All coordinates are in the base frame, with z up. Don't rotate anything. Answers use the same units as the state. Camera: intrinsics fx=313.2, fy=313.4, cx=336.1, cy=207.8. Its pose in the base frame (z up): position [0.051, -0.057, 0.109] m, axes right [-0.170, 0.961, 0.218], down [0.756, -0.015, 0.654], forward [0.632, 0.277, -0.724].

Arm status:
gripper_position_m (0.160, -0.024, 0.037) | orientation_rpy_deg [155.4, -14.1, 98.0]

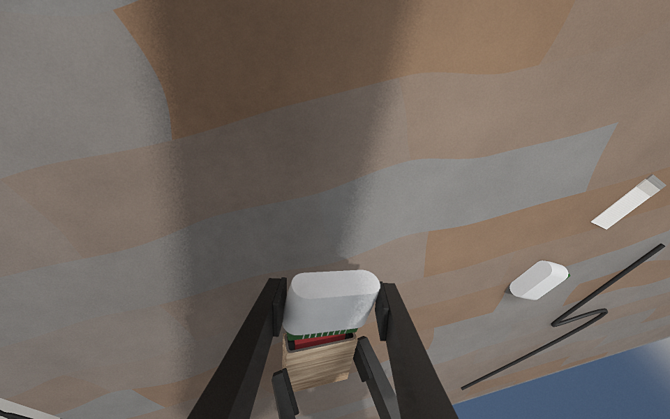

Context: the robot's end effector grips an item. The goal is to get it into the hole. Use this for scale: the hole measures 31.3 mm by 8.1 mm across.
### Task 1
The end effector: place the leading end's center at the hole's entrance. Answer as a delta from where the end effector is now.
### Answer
(0.016, 0.003, -0.005)
